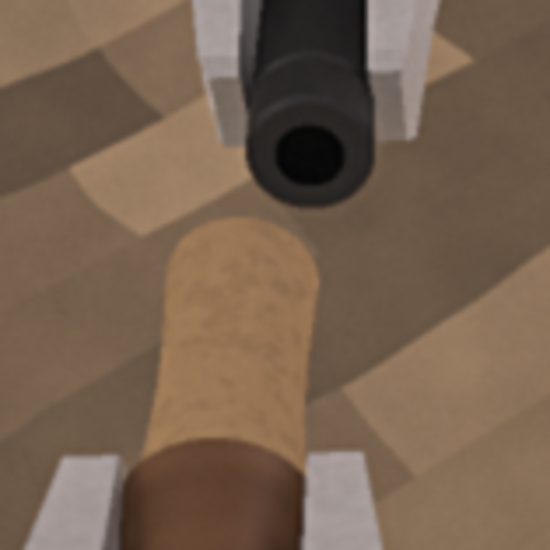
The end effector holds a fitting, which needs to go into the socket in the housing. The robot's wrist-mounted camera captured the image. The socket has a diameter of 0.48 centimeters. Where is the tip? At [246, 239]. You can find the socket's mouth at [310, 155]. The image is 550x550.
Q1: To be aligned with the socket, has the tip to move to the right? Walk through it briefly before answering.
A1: Tip at [246, 239], socket at [310, 155]
Gap along the axis ≈ 10.6 mm
Pushed straight in, it lands at [254, 155]
Its miss has a component of 55.0 px to the left
Scale that way ≈ 14.9 px/mm
Offset = 55.0 / 14.9 = 3.7 mm
Answer: Yes
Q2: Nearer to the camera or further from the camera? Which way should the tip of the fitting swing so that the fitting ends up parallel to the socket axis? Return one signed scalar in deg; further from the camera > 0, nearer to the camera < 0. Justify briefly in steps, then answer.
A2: Tip at [246, 239]
20 mm back along its center line: [226, 441]
If it were straight, that would be at [226, 436]
The difference has a component of 4.4 px further from the camera
At about 14.48 px/mm, that's 4.4 / 14.48 = 0.3 mm
Its back end leans asin(0.3 / 20) = 1° that way, so its tip points nearer to the camera
Answer: 1
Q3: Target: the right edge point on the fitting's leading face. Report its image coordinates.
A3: [272, 241]
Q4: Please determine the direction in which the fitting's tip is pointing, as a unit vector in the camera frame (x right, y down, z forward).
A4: [-0.02, -0.59, 0.81]
